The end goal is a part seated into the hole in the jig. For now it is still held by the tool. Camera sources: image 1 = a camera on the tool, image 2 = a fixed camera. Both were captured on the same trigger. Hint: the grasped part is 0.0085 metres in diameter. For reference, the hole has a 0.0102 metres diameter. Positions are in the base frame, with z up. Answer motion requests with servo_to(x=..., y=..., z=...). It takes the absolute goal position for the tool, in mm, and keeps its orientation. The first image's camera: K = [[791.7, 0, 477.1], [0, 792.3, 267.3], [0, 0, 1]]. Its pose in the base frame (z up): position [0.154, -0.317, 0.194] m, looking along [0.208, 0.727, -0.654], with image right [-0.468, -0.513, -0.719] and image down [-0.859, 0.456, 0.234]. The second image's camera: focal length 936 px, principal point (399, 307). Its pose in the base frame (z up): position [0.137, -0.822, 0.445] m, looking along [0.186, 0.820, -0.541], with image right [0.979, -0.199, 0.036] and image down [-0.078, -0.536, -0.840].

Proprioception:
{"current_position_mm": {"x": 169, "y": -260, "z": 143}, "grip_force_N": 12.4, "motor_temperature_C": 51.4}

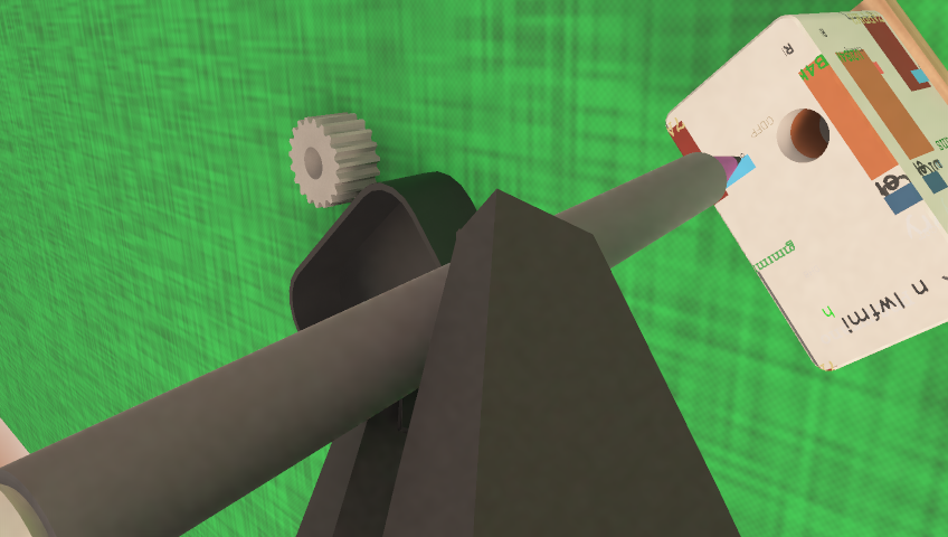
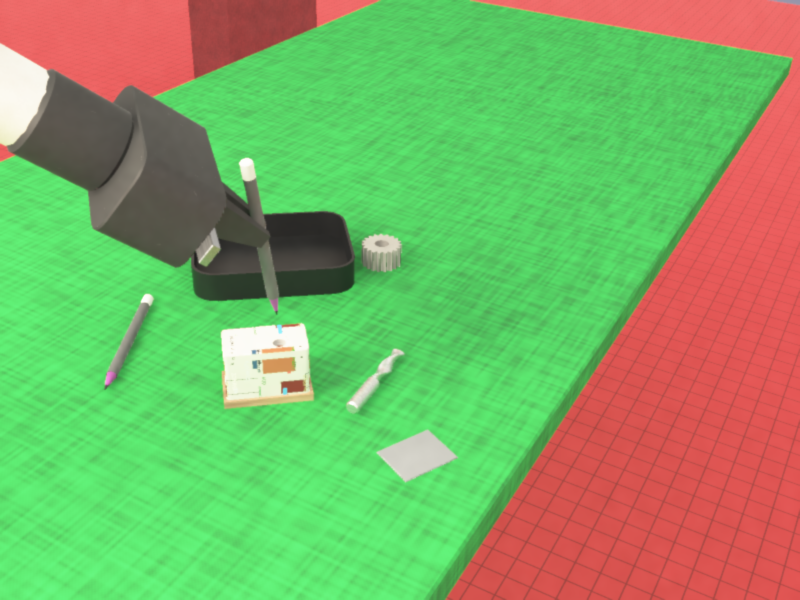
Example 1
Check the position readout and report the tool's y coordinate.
-260

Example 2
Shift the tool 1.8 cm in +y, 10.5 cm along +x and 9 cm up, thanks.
servo_to(x=274, y=-242, z=233)

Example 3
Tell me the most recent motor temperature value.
51.4 C
